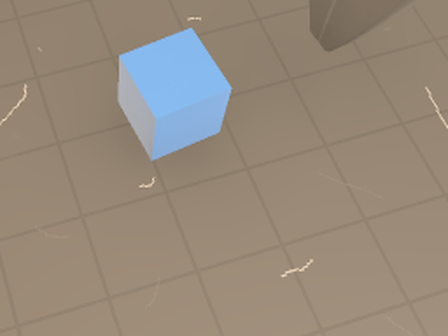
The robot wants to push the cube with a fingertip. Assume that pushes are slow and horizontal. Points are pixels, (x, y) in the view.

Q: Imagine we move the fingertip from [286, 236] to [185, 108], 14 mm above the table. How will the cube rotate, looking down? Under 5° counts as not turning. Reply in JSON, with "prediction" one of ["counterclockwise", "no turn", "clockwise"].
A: {"prediction": "no turn"}
